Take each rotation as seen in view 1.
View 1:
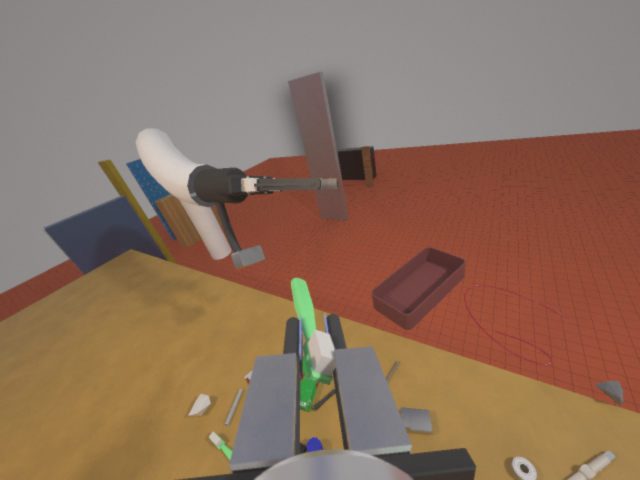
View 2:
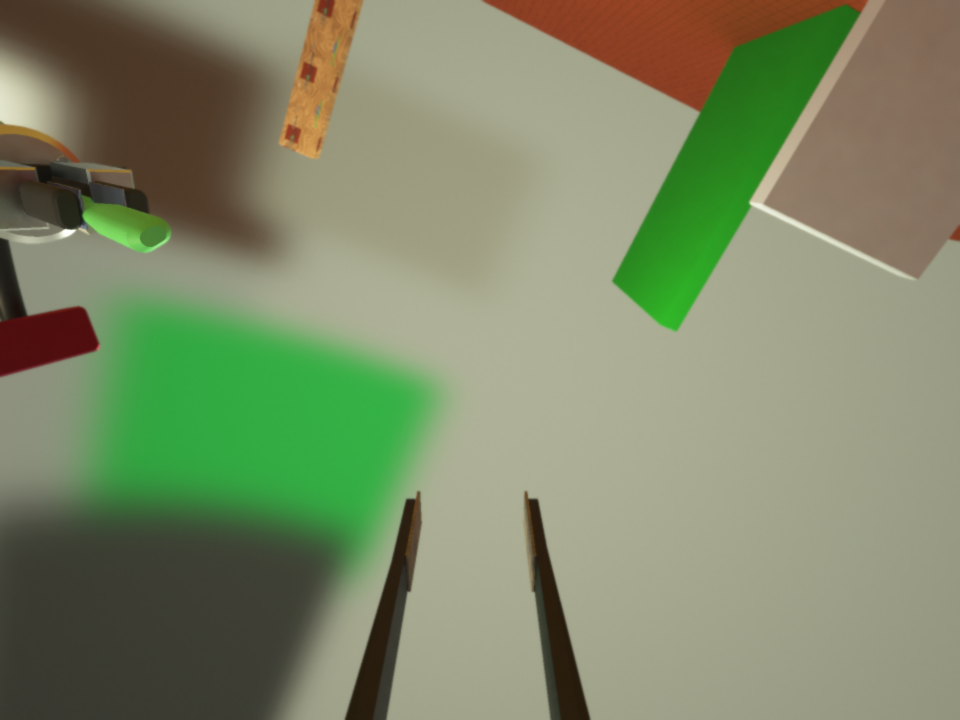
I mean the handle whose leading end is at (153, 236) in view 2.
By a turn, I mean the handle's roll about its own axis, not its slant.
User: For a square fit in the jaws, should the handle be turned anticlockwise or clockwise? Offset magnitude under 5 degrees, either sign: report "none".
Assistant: Anticlockwise

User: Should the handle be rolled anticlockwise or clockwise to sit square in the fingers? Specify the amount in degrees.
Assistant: Anticlockwise, 28 degrees
